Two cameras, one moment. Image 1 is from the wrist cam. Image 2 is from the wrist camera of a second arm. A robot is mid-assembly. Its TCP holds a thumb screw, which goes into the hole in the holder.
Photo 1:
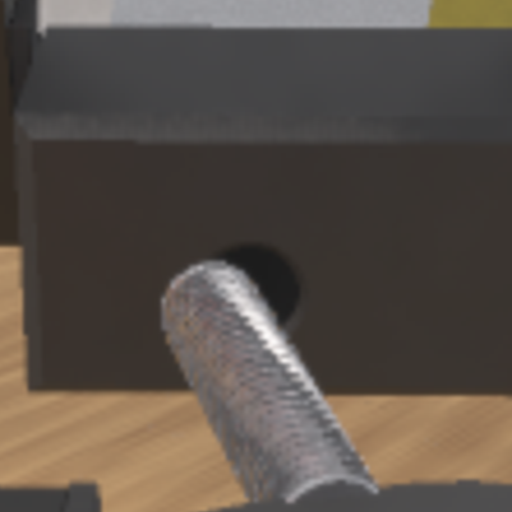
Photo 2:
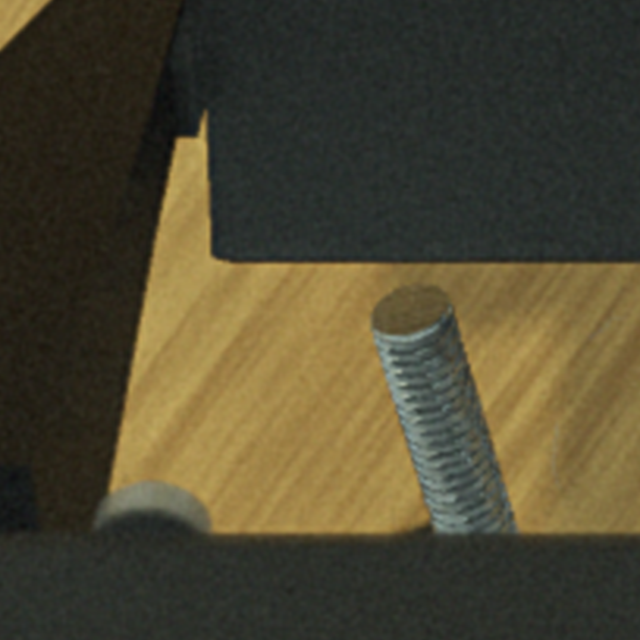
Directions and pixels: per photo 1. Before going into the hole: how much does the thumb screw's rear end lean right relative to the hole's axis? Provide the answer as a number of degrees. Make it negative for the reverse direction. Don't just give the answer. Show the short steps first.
Leading end at [208, 307]
30 mm back along its center line: [313, 496]
If it were straight, that would be at [192, 505]
The difference has a component of 119.6 px right
At about 15.64 px/mm, that's 119.6 / 15.64 = 7.6 mm
Its rear end leans asin(7.6 / 30) = 15° that way, so its leading end points left
Final answer: +15

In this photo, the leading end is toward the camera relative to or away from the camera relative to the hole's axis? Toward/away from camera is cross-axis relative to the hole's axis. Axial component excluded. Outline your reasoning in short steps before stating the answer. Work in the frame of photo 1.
Photo 1: leading end at [208, 307], hole at [250, 295]
Photo 2: leading end at [409, 309], hole at [441, 174]
Let g be the gap along the axis, d the offset away from photo 1's camera, and s the offset to the right in photo 1
s ≈ -3.3 mm
In photo 1 it looks 1.0 mm out along the axis: 0.41 g + 0.91 d + 0.02 s = 1.0
In photo 2 it looks 11.9 mm out along the axis: 0.85 g - 0.52 d - 0.05 s = 11.9
Solving: g = 11.4 mm, d = -4.0 mm
Final answer: Toward

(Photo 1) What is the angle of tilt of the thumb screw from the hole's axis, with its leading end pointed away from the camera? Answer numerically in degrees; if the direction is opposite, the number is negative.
+1

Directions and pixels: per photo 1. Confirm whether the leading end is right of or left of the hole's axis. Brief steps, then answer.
Leading end at [208, 307], hole at [250, 295]
Gap along the axis ≈ 11.3 mm
Pushed straight in, it lands at [213, 249]
Its miss has a component of 39.3 px left
Scale that way ≈ 12.08 px/mm
Offset = 39.3 / 12.08 = 3.3 mm
Final answer: Left
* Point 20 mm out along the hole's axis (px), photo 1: [246, 408]
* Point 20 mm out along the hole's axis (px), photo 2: [440, 360]
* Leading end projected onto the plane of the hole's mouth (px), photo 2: [409, 199]

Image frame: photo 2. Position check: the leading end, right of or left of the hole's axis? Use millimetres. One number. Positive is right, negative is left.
-2.9

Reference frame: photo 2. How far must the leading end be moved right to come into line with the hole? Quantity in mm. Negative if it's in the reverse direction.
+2.9
